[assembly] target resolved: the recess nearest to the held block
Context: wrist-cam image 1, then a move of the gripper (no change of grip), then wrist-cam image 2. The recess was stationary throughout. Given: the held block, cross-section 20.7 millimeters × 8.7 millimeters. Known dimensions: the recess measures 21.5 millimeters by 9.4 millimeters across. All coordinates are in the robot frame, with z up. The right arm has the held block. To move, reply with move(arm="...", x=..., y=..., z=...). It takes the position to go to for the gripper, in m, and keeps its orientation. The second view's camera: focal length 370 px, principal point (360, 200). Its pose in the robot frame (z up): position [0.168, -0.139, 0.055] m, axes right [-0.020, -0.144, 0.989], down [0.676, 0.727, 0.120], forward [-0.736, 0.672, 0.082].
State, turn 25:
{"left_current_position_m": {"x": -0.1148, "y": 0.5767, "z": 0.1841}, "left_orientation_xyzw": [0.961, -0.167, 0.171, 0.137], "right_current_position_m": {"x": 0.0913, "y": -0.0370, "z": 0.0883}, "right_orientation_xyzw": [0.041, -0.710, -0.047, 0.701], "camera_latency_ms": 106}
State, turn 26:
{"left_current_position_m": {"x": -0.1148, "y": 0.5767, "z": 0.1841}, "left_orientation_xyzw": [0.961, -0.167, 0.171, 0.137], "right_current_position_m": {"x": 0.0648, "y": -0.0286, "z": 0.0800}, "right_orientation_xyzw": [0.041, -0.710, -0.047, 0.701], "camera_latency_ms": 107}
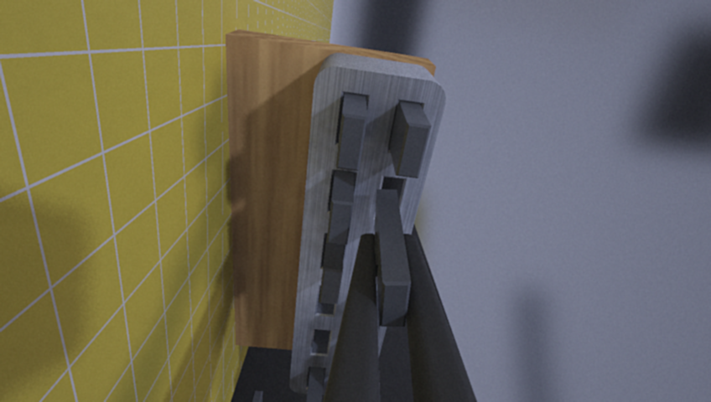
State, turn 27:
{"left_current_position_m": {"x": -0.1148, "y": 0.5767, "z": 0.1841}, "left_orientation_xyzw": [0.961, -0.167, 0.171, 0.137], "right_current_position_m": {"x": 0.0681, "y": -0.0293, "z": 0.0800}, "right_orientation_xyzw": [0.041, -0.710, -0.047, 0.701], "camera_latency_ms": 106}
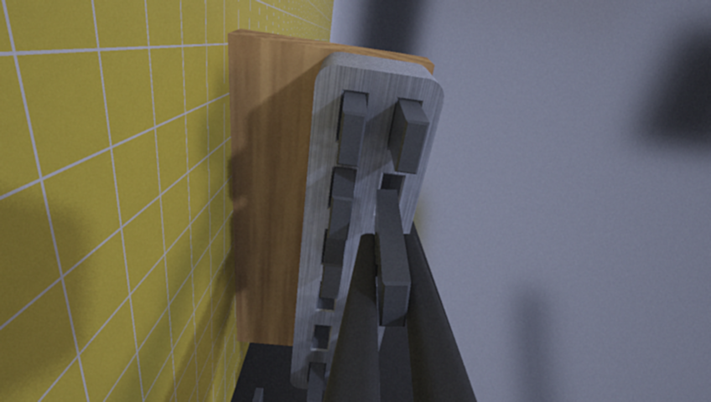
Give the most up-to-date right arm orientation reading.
[0.041, -0.710, -0.047, 0.701]
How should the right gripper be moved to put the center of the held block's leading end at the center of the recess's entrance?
move(arm="right", x=0.0567, y=-0.0270, z=0.0827)
